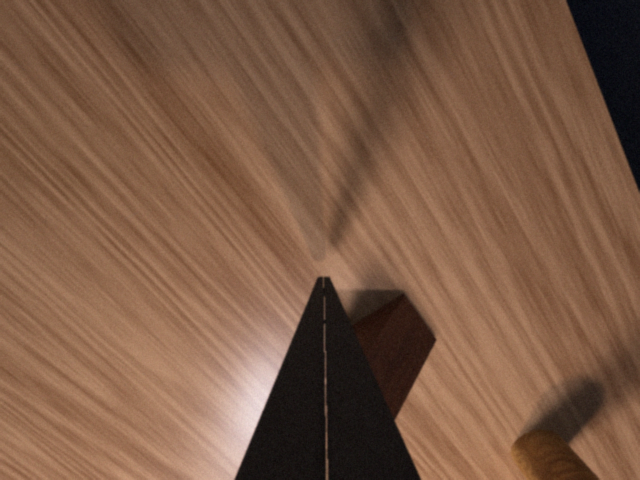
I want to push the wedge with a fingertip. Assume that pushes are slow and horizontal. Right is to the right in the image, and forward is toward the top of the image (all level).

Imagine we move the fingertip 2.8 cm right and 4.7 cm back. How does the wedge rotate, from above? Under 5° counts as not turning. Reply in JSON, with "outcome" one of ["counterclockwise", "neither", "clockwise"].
{"outcome": "counterclockwise"}

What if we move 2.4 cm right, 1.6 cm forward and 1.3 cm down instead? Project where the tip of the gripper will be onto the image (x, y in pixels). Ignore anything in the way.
(360, 249)

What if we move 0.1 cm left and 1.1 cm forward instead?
(322, 264)
